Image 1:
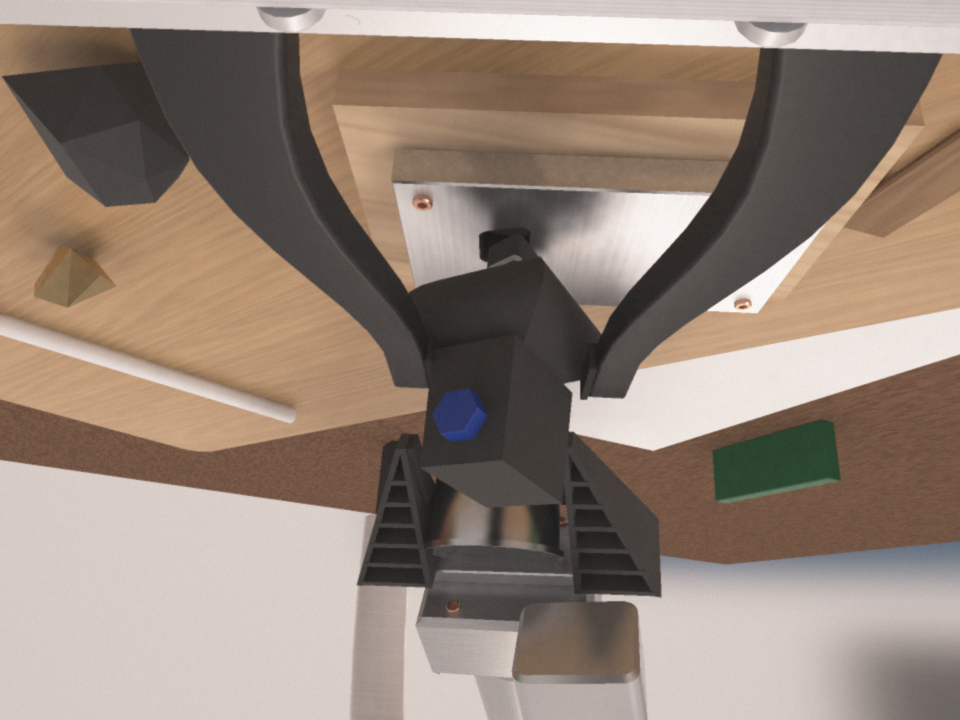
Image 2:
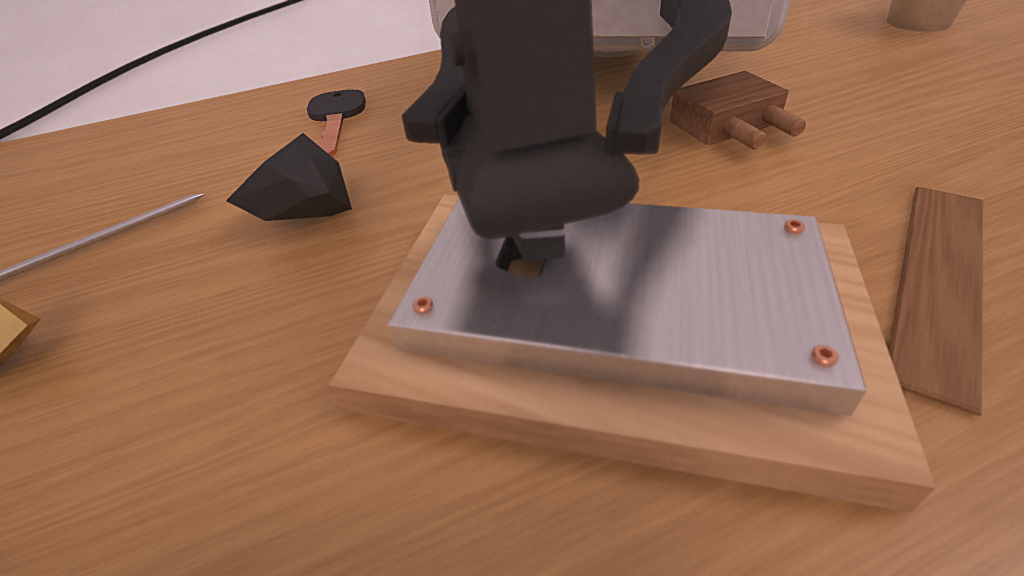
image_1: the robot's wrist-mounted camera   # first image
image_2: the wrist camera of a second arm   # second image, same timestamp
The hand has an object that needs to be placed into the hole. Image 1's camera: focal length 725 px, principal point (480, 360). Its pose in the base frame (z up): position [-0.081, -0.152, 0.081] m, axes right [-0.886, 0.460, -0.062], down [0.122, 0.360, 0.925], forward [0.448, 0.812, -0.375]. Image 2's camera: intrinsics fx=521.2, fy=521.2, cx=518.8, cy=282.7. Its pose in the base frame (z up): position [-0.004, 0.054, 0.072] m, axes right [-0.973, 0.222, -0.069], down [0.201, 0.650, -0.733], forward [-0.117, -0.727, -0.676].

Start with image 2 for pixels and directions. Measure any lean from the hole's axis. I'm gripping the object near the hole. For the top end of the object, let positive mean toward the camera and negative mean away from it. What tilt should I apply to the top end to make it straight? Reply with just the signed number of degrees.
6
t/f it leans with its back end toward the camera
false
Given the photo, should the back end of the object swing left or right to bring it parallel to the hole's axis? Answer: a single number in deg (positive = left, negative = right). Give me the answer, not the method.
-1
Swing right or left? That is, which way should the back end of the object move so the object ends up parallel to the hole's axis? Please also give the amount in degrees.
right, 1 degree
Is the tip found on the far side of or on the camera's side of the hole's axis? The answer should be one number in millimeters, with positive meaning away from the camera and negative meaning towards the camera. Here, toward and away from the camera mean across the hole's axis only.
-0.4
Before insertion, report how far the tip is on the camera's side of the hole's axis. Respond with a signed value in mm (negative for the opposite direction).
0.4
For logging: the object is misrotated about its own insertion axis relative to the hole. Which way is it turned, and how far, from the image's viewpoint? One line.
counterclockwise 29 degrees
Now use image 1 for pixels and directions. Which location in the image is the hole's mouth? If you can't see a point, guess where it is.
(504, 248)
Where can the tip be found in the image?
(517, 256)
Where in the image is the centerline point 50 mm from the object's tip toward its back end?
(493, 483)
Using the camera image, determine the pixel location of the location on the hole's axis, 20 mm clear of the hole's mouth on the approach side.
(499, 333)
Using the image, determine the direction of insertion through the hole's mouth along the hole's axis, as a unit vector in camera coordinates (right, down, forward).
[0.06, -0.92, 0.38]
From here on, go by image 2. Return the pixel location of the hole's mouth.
(524, 251)
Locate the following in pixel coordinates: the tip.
(536, 244)
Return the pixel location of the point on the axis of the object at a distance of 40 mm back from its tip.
(520, 45)
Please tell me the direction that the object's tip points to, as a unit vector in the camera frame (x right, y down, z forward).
[0.09, 0.80, 0.60]
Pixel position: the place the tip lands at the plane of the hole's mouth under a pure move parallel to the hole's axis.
(537, 251)
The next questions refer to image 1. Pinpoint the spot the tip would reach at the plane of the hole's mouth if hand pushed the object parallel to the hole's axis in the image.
(517, 247)
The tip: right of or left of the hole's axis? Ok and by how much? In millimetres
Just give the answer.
right, 2.9 mm
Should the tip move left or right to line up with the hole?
left
